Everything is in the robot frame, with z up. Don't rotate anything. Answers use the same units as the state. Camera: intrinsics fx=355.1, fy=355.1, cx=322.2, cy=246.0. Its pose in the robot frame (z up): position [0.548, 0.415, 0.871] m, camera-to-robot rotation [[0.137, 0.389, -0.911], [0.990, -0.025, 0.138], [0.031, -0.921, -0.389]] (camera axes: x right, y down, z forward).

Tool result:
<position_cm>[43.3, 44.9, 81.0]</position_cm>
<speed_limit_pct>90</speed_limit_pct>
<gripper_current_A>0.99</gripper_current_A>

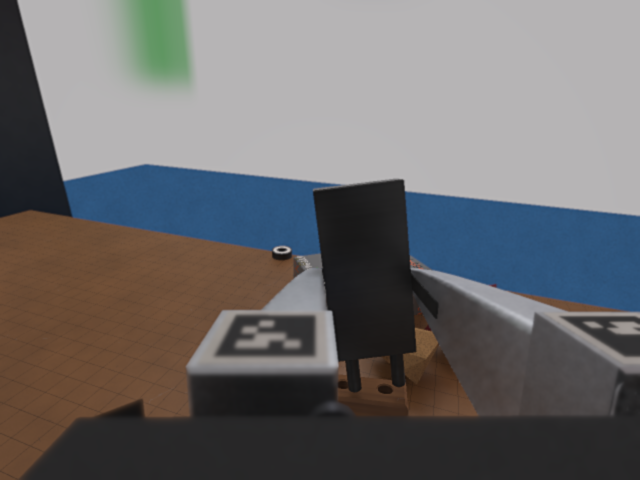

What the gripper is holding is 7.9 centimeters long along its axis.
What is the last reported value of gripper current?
0.99 A
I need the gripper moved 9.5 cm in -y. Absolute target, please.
[43.3, 35.4, 81.0]
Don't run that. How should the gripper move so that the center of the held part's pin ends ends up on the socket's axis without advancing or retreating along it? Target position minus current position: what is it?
[-0.6, -0.4, -0.1]
